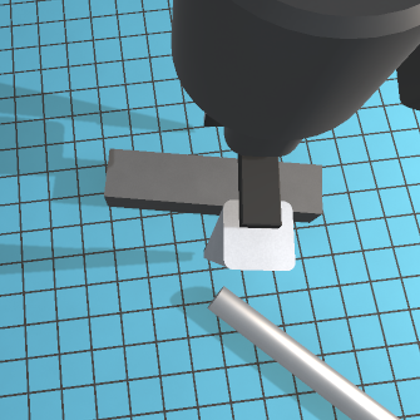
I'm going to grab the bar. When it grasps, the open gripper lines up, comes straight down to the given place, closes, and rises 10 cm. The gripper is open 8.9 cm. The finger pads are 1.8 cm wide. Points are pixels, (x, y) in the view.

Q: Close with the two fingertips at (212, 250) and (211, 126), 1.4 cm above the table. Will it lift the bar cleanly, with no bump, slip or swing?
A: Yes.
